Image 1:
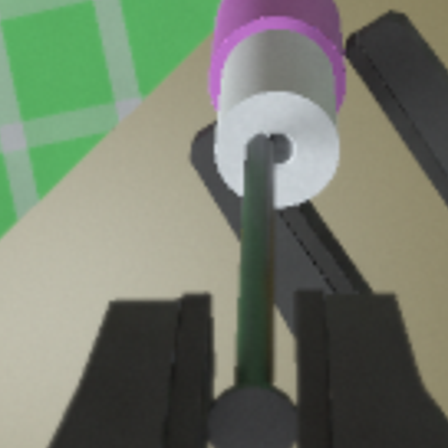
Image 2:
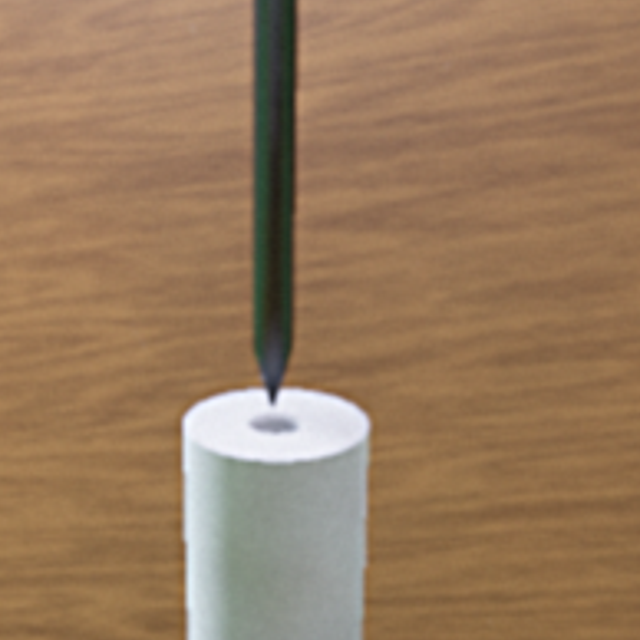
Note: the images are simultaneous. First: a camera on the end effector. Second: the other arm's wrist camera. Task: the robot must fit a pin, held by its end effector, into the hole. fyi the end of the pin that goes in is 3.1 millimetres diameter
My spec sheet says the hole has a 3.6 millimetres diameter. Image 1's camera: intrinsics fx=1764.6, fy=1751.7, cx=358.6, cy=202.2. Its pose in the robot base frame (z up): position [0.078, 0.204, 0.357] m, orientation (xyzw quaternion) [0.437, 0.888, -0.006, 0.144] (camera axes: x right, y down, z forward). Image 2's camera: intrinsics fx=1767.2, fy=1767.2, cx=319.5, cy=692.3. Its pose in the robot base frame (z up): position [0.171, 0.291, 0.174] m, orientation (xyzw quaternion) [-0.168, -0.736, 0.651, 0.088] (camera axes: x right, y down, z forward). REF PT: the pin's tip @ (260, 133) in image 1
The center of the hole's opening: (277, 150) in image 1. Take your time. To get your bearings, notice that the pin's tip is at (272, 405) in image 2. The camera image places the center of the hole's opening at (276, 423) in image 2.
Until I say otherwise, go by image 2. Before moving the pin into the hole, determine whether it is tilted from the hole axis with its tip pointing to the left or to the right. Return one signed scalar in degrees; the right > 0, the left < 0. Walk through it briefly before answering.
Tip at (272, 405)
20 mm back along its center line: (274, 133)
If it were straight, that would be at (273, 132)
The difference has a component of 1.0 px to the right
At about 14.48 px/mm, that's 1.0 / 14.48 = 0.1 mm
Its back end leans asin(0.1 / 20) = 0° that way
Answer: 0
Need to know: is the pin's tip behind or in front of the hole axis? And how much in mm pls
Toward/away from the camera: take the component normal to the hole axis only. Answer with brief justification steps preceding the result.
Image 2: tip at (272, 405), hole at (276, 423)
Image 1: tip at (260, 133), hole at (277, 150)
Let g be the gap along the axis, d the offset away from image 2's camera, and s the offset to the right in image 2
s ≈ -0.3 mm
In image 2 it looks 1.3 mm out along the axis: 0.93 g + 0.38 d = 1.3
In image 1 it looks -1.8 mm out along the axis: 0.36 g - 0.76 d - 0.55 s = -1.8
Solving: g = 0.3 mm, d = 2.7 mm
Answer: behind, 2.7 mm
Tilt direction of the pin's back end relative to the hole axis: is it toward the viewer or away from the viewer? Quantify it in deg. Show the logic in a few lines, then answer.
Tip at (272, 405)
20 mm back along its center line: (274, 133)
If it were straight, that would be at (273, 132)
The difference has a component of 0.0 px toward the viewer
At about 3.46 px/mm, that's 0.0 / 3.46 = 0.0 mm
Its back end leans asin(0.0 / 20) = 0° that way
Answer: 0 degrees
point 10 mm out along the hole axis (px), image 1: (276, 184)
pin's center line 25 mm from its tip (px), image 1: (258, 225)
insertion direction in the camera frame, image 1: [-0.04, -0.39, 0.92]
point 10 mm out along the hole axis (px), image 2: (277, 291)
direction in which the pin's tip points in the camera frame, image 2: [-0.02, 0.86, 0.51]
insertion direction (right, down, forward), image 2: [-0.02, 0.86, 0.51]
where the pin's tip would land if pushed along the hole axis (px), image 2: (272, 409)
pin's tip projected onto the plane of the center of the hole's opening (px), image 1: (260, 132)
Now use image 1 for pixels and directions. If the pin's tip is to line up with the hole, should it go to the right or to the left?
right
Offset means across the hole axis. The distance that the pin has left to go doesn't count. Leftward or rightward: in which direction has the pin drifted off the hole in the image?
Leftward
